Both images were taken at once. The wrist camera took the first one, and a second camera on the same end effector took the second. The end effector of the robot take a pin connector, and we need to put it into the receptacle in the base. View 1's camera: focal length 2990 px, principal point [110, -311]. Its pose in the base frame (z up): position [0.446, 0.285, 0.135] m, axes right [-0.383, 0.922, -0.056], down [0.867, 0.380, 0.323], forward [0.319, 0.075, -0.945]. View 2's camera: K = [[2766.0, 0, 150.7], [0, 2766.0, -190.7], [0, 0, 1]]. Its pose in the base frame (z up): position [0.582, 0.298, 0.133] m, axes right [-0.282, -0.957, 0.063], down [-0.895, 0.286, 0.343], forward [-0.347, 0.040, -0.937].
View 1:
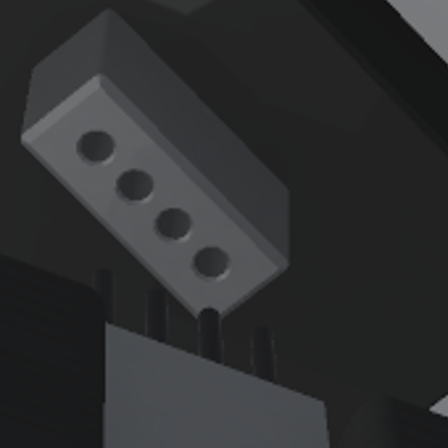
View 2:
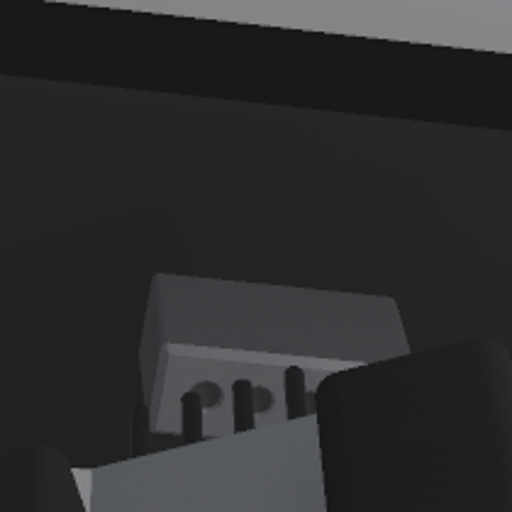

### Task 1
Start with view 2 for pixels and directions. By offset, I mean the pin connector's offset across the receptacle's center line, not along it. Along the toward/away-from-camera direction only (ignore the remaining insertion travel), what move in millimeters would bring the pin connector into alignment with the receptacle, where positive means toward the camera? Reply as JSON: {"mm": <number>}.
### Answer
{"mm": -3}
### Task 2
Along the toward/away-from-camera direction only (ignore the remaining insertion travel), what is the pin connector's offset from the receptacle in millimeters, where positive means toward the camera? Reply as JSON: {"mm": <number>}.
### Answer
{"mm": 3}
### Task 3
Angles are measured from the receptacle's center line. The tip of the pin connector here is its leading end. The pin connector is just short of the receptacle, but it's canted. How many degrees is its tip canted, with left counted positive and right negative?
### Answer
-4°
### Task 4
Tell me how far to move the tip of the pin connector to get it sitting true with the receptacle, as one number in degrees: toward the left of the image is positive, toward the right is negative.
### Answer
4°
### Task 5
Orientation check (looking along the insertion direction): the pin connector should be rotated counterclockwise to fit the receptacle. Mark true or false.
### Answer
False
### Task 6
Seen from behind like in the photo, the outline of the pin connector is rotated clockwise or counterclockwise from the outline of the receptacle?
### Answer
counterclockwise
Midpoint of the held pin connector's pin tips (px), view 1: [182, 307]
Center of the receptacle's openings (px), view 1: [154, 206]
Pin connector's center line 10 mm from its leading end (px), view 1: [188, 440]
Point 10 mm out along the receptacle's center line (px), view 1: [144, 324]
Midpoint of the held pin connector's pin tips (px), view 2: [216, 393]
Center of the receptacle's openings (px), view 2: [282, 404]
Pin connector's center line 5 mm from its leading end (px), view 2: [219, 453]
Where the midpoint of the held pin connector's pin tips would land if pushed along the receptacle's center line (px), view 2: [213, 369]
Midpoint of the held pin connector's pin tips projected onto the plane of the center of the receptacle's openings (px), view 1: [184, 282]
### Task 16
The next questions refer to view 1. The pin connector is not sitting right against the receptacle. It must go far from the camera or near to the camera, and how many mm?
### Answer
Near to the camera, by 4 mm.
